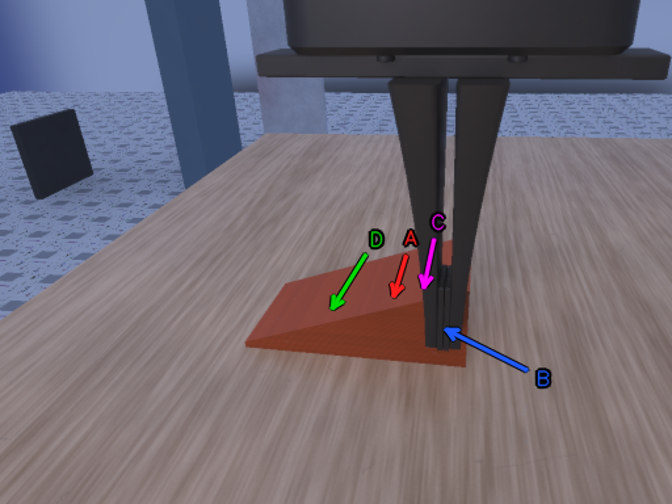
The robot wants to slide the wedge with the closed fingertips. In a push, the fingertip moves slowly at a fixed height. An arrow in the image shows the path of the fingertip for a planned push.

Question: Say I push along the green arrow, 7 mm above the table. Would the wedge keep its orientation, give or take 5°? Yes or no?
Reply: No
